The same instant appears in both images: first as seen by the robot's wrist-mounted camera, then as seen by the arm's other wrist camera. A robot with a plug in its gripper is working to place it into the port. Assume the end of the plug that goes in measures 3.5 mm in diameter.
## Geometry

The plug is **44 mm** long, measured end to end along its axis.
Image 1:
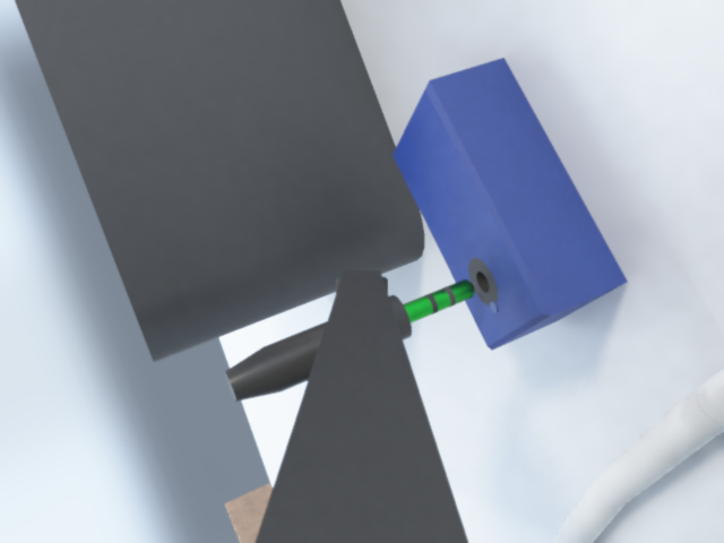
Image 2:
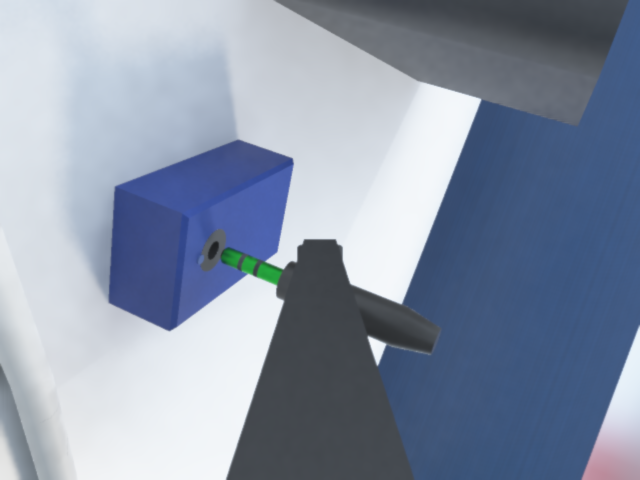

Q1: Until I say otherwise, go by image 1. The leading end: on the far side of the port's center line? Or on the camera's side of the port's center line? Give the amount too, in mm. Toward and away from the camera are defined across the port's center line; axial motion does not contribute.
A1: 0.1 mm to the far side
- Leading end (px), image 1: (470, 287)
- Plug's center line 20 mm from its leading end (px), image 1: (369, 329)
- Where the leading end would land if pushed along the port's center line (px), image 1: (482, 282)
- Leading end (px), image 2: (223, 254)
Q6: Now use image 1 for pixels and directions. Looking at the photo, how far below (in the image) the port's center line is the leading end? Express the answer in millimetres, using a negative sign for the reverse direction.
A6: 0.1
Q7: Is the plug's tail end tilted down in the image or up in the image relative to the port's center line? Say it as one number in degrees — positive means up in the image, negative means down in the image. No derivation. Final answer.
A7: 0
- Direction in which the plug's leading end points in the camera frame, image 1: [0.89, -0.34, 0.30]
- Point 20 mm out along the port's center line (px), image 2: (302, 286)
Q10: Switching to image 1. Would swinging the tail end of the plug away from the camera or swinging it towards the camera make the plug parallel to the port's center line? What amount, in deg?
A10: 0°
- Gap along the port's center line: 2.5 mm
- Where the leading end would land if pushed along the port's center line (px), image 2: (213, 249)
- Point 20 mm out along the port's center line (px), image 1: (382, 323)
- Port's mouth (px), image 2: (213, 250)
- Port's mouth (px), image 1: (482, 282)
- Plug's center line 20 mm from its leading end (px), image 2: (313, 291)
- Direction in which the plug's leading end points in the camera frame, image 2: [-0.89, -0.34, 0.30]
